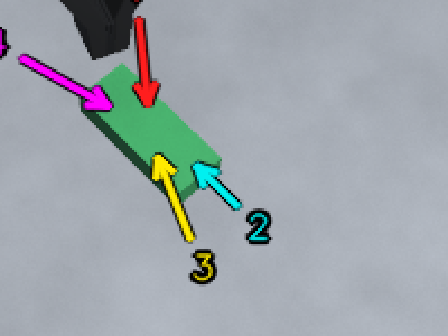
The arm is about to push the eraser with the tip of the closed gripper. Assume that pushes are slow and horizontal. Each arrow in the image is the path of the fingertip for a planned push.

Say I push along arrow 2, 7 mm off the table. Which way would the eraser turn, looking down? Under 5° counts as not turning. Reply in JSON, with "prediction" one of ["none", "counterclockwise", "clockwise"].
{"prediction": "none"}
